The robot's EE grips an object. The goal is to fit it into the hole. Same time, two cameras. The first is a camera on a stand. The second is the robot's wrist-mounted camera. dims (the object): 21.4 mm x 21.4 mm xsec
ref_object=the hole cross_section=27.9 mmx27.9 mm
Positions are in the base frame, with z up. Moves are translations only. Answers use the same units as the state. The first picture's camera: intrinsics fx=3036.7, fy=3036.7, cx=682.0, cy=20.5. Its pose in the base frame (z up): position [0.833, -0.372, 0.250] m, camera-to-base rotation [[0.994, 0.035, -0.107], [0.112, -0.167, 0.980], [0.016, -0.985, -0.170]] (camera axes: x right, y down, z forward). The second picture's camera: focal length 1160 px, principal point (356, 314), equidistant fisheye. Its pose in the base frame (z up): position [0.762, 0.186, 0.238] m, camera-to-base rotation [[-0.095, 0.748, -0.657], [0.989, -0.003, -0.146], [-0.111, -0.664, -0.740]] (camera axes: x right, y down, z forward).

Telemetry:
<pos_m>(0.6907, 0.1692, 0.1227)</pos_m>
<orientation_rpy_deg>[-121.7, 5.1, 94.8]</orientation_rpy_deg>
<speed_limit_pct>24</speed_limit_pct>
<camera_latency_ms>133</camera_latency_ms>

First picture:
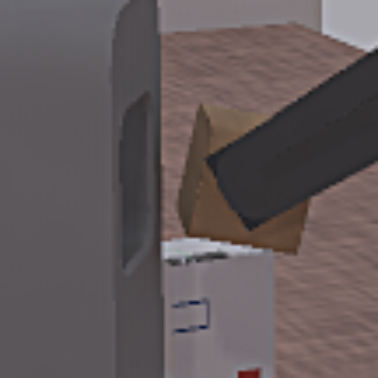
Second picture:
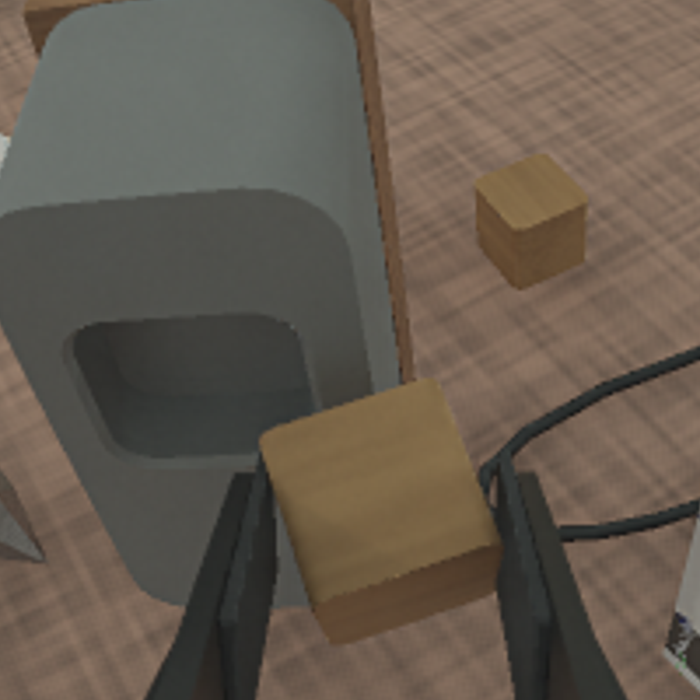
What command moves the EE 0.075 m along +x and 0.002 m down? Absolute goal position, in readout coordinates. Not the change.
(0.7657, 0.1692, 0.1207)
